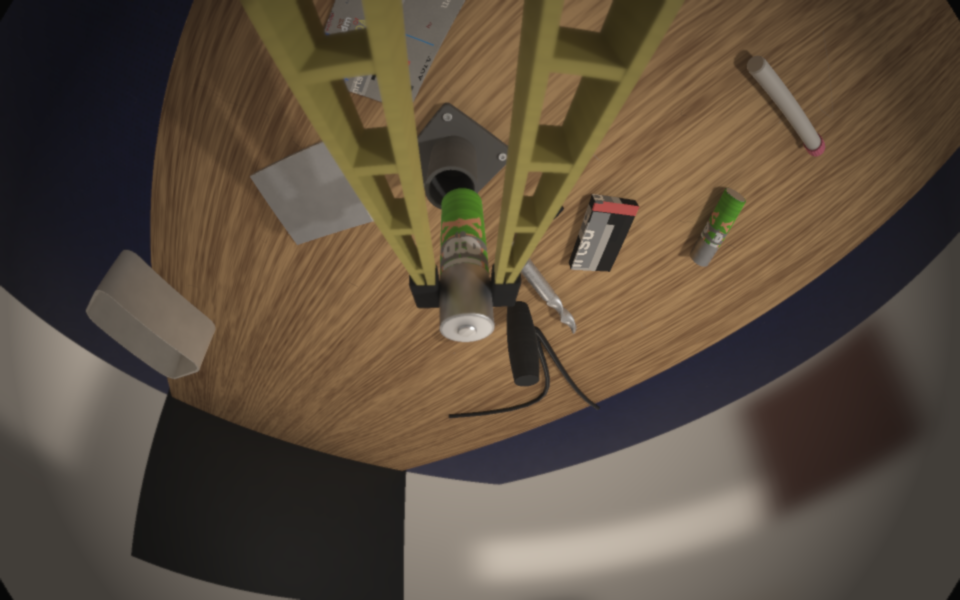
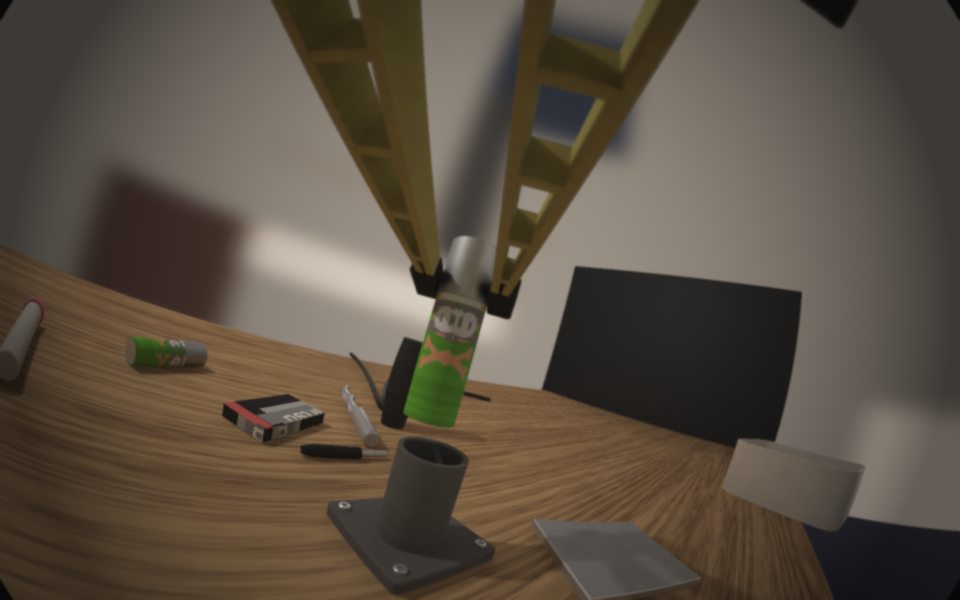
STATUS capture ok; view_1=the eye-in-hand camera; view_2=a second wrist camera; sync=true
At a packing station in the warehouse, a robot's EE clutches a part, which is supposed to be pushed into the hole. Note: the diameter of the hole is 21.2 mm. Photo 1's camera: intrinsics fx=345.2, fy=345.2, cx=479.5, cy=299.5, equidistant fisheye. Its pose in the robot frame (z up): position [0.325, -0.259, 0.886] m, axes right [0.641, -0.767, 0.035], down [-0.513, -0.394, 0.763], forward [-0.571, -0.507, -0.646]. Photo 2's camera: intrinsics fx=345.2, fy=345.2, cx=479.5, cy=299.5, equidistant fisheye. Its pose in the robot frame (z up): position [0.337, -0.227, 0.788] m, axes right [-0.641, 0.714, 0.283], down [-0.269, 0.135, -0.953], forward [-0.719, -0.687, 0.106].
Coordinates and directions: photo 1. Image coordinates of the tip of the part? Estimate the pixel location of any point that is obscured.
[461, 204]

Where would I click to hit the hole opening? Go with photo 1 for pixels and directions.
[451, 189]

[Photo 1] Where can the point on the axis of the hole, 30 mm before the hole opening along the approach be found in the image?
[449, 228]

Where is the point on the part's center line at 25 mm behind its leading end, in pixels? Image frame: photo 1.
[463, 242]

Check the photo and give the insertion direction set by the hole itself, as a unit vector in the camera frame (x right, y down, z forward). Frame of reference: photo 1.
[-0.03, -0.76, 0.65]

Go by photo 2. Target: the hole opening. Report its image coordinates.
[433, 451]

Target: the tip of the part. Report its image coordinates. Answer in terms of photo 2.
[428, 420]

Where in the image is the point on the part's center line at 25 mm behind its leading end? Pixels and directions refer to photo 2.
[447, 351]

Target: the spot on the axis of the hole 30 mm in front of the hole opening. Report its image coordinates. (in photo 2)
[457, 370]

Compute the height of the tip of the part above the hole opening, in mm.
10

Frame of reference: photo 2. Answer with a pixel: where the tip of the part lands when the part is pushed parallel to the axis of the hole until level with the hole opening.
[421, 445]

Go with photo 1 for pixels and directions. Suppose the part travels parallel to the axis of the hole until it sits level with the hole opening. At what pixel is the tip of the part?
[461, 192]

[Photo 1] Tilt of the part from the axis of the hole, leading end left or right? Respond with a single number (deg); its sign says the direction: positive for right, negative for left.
-2

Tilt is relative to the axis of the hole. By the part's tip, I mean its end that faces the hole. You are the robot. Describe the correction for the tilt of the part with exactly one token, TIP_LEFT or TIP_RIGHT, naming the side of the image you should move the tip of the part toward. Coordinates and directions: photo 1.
TIP_RIGHT

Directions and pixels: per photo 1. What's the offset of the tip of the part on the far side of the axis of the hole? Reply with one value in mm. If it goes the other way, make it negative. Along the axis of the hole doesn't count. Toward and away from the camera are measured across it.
1

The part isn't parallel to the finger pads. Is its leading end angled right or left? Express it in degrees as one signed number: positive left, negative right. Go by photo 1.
1

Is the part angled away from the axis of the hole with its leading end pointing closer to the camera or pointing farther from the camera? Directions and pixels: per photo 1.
Closer

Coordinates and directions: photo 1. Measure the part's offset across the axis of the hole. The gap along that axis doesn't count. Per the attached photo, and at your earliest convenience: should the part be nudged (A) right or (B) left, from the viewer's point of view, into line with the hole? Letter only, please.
B

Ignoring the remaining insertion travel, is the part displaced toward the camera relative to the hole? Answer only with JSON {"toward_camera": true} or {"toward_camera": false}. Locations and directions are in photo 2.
{"toward_camera": false}

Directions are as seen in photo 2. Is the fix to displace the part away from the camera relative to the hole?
No
